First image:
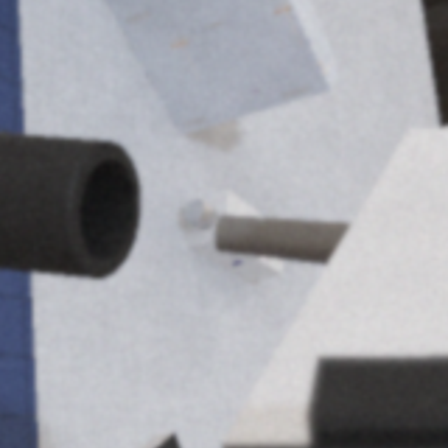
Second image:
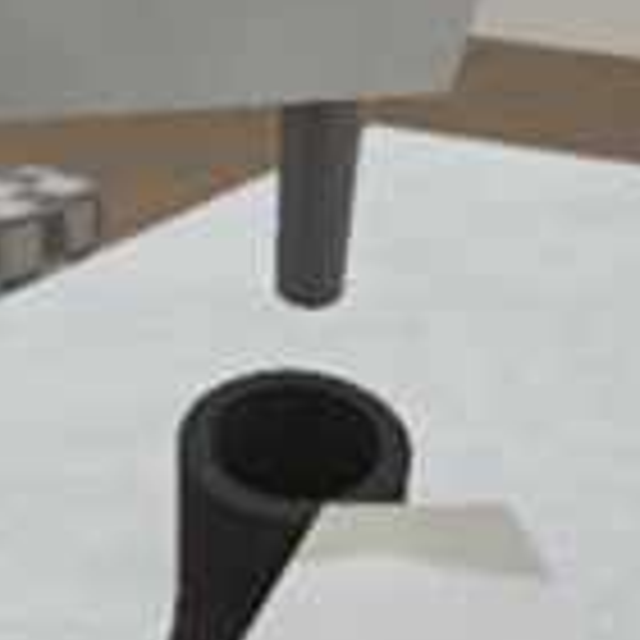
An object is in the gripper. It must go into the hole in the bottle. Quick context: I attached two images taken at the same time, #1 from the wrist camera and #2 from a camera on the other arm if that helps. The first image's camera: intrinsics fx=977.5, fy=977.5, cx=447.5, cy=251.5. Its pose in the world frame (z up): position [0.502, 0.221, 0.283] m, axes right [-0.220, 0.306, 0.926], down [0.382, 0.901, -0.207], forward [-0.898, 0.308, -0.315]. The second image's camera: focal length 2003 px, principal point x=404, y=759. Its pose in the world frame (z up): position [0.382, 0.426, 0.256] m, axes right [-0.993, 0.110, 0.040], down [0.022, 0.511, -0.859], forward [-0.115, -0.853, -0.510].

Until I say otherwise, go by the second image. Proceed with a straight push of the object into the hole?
Yes. It's lined up and straight, so guide it straight in.
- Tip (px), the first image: x=222, y=233
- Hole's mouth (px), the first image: x=108, y=210
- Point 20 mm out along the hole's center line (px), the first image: x=225, y=221
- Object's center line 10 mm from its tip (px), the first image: x=282, y=239
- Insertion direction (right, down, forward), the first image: [-0.98, -0.09, 0.18]
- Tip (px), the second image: x=309, y=288
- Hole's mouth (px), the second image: x=295, y=441
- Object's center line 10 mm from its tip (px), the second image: x=316, y=189
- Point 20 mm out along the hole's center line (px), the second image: x=307, y=267
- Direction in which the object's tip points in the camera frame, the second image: [-0.09, 0.65, 0.76]
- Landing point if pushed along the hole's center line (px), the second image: x=297, y=456
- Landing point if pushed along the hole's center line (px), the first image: x=110, y=223
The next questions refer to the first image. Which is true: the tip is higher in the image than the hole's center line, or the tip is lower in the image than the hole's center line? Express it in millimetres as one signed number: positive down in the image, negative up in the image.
+2
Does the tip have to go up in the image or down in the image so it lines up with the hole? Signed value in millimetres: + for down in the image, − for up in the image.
-2
